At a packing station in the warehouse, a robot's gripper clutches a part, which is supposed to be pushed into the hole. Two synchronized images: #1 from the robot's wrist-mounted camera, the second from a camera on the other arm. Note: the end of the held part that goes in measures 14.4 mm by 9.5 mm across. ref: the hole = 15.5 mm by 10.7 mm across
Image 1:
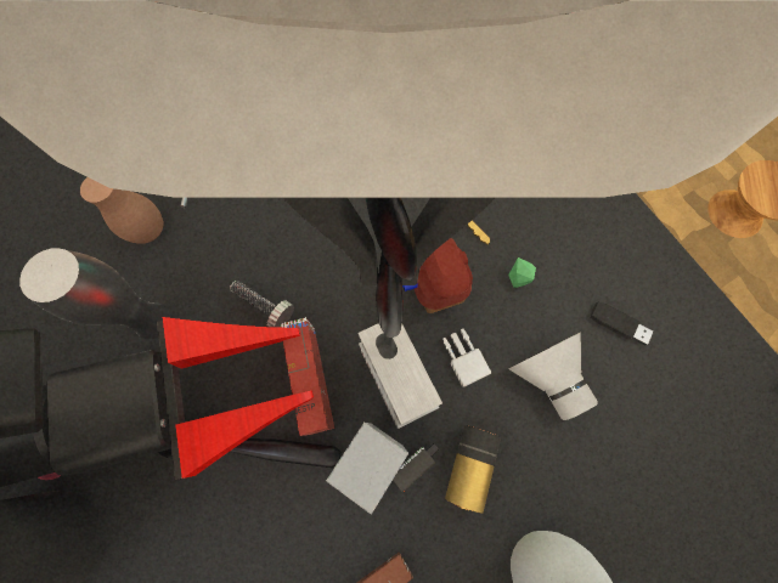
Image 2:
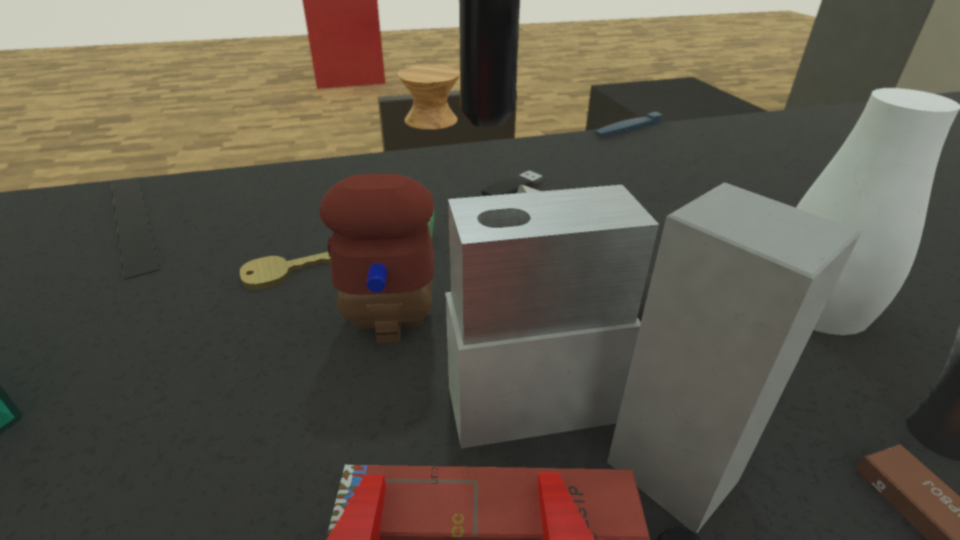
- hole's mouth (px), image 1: (386, 346)
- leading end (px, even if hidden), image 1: (389, 326)
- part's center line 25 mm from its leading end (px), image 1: (389, 314)
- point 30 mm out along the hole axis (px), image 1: (386, 335)
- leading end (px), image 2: (487, 122)
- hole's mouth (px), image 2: (504, 217)
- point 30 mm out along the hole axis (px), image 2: (508, 114)
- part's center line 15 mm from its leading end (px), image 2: (488, 63)
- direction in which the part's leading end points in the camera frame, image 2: [-0.01, 0.82, 0.58]
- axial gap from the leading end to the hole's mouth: 26.8 mm
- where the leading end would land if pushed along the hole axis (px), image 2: (486, 212)
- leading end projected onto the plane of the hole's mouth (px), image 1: (389, 336)
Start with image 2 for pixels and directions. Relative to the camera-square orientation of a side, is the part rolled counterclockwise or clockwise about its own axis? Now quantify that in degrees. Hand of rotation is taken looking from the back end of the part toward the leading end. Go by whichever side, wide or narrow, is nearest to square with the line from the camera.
counterclockwise, 13°
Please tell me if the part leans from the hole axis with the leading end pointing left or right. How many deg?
0°
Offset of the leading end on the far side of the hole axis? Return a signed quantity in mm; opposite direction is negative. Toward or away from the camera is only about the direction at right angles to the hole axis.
2.9
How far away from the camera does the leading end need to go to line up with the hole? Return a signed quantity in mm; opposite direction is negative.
-2.9
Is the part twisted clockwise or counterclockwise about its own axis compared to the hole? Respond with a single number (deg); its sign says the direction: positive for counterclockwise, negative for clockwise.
1
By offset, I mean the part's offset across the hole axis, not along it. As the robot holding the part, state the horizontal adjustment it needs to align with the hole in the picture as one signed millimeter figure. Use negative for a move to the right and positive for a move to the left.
-5.2 mm
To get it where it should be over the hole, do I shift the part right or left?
right
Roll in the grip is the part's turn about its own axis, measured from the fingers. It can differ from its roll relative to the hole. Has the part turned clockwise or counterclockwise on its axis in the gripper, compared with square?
counterclockwise
